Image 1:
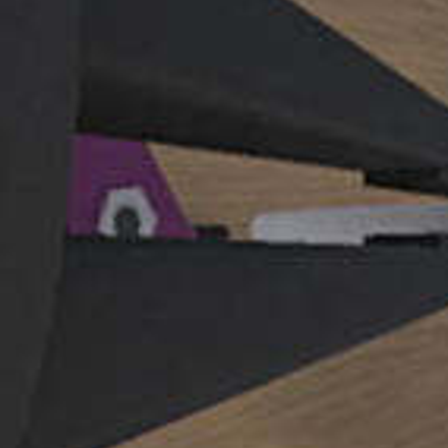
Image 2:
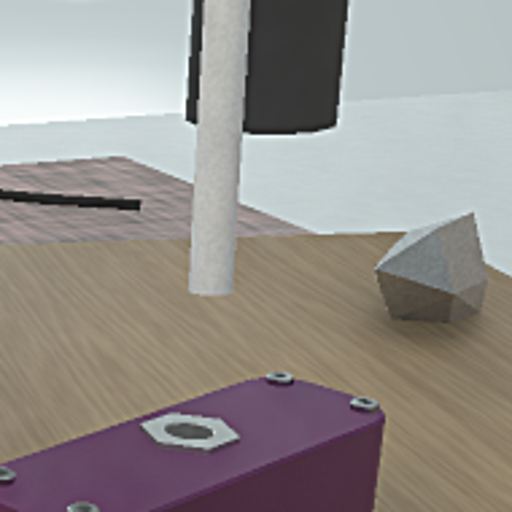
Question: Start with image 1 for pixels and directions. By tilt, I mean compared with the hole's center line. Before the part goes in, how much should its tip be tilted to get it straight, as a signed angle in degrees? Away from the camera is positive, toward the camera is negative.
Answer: -5.5°
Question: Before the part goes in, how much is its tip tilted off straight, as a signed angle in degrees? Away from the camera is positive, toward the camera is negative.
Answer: +5.5°
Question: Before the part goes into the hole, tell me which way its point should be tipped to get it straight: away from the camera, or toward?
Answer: Toward
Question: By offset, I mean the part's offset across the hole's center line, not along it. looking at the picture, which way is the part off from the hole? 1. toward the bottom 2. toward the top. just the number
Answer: 1
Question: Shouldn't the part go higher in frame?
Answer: Yes
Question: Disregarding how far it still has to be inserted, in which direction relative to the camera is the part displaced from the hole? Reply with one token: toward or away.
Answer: away
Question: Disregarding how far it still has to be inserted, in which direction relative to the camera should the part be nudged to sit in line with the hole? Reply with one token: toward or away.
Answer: toward
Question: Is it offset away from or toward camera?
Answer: Away
